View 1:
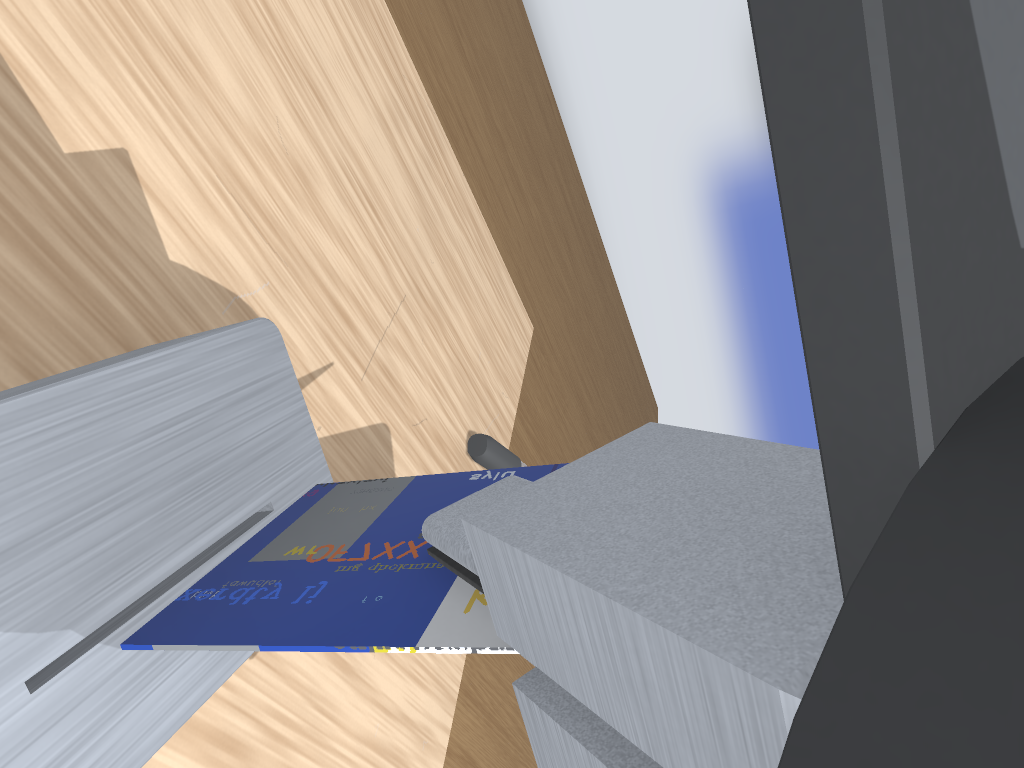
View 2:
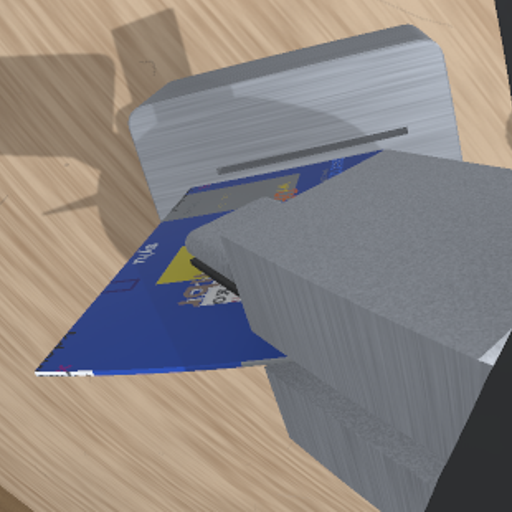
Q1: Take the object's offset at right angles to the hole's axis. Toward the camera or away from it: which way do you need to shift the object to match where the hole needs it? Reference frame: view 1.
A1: Toward

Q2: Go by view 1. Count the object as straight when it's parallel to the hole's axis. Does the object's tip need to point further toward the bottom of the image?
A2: Yes

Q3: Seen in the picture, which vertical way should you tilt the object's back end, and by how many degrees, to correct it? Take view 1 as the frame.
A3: Up, 2°

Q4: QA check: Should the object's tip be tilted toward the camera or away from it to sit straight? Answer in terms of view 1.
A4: The tip should be tilted 4° away from the camera.

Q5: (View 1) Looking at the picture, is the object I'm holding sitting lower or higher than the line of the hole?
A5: higher
